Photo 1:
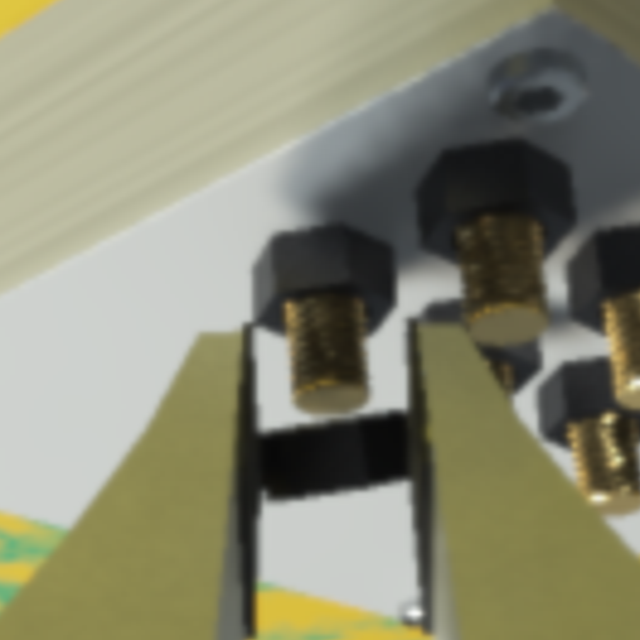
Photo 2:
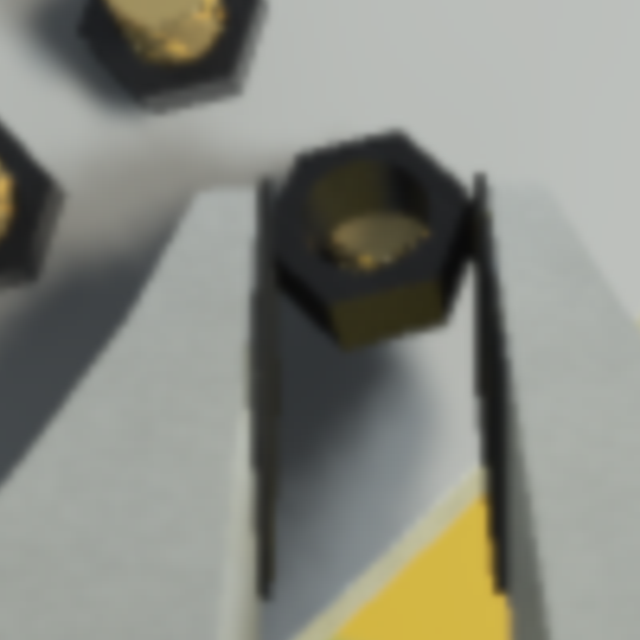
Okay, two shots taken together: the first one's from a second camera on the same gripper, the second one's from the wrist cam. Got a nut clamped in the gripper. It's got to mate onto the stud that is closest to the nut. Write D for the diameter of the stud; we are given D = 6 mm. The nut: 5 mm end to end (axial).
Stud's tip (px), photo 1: [331, 401]
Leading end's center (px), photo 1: [329, 419]
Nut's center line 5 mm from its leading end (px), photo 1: [341, 489]
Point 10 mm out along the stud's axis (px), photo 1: [339, 530]
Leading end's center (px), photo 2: [379, 266]
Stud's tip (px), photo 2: [374, 206]
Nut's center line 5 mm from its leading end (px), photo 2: [365, 215]
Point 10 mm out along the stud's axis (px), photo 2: [367, 170]
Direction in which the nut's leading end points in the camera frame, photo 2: [0.14, 0.55, 0.82]
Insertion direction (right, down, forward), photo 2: [0.03, 0.19, 0.98]
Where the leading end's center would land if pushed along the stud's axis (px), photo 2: [381, 275]
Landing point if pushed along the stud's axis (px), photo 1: [327, 381]
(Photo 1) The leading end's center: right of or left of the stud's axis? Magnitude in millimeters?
0.2 mm left
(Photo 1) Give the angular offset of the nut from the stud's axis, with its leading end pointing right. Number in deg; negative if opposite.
-6
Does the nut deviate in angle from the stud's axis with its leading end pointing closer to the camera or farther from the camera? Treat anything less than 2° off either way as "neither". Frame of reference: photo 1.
Closer
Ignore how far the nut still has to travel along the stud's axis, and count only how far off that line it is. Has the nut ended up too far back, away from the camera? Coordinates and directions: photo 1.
No
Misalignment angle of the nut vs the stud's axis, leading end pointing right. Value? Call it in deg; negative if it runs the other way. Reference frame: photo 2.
+6
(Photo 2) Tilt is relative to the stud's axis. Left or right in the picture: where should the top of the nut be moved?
Right
